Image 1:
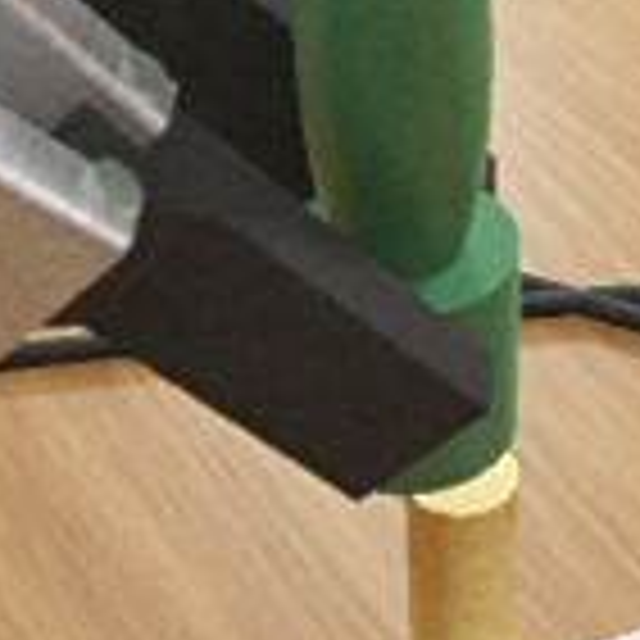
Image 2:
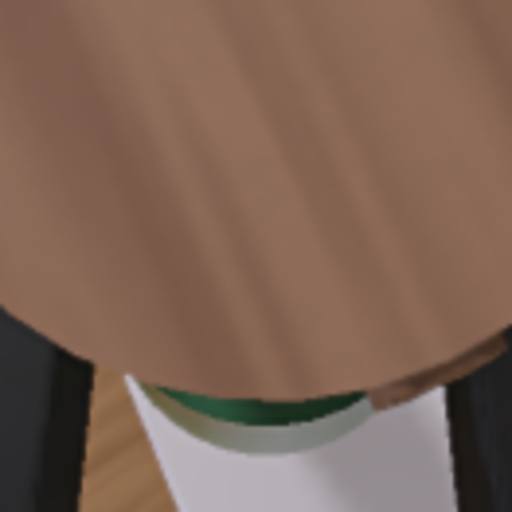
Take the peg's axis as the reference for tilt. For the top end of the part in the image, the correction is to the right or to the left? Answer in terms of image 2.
left
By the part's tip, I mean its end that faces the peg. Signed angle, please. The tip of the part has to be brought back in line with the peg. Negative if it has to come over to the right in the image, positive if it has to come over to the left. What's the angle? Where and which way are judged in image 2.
-3.0°
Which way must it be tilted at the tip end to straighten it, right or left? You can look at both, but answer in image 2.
right
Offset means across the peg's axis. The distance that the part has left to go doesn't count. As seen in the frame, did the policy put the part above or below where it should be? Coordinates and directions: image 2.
Below
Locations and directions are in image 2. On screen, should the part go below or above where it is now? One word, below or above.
above
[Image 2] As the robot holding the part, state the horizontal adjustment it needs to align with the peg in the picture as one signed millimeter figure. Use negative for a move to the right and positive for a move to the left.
+1.4 mm
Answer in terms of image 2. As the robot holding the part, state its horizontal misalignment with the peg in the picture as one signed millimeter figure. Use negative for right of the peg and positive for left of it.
-1.4 mm
